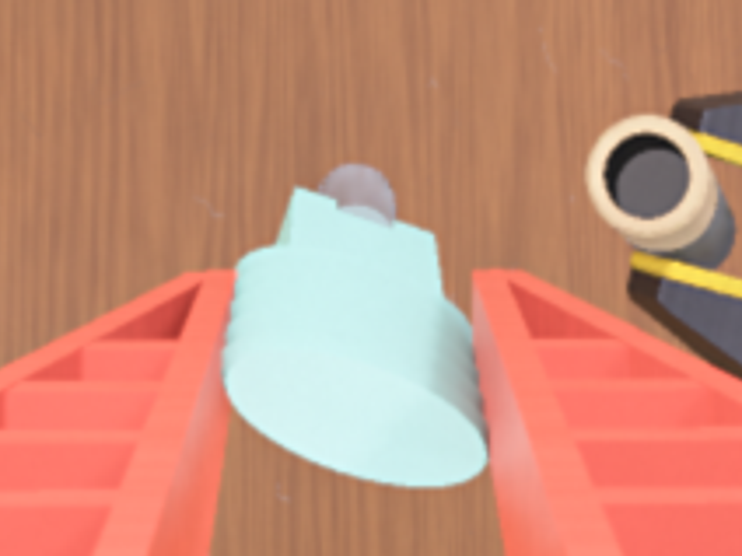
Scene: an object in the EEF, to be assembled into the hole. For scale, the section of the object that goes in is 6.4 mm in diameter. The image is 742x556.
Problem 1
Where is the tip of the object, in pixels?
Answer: [355, 202]
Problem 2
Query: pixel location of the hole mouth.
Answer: [646, 175]
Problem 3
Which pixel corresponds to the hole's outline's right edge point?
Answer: [690, 174]
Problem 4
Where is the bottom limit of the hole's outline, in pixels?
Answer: [648, 219]
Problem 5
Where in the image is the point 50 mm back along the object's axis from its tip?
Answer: [355, 389]
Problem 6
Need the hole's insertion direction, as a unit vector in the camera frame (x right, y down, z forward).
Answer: [0.22, 0.27, 0.94]
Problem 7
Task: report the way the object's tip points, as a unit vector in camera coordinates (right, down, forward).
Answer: [0.01, -0.04, 1.00]
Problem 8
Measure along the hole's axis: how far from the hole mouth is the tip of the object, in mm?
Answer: Can't tell exactly when looking along the axis: probably 0 to 18 mm. A side view would help.
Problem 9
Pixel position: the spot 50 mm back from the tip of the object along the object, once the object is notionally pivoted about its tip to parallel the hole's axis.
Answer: [188, 116]
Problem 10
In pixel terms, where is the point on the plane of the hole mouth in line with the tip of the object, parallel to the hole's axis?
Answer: [364, 206]
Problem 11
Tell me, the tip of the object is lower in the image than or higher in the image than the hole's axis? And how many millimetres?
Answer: Lower, 2.0 mm
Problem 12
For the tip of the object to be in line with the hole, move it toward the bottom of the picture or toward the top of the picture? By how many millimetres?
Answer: Up, 2.0 mm
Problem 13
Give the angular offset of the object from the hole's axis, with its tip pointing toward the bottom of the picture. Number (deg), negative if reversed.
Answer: -19
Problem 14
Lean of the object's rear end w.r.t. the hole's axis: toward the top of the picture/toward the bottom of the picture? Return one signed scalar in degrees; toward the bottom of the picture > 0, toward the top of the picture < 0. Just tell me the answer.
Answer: 19
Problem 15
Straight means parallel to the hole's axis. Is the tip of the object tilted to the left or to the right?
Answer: The tip is tilted to the left.
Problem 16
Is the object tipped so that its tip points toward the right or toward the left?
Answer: Its tip points toward the left.
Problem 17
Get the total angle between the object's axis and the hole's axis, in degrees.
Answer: 22 degrees
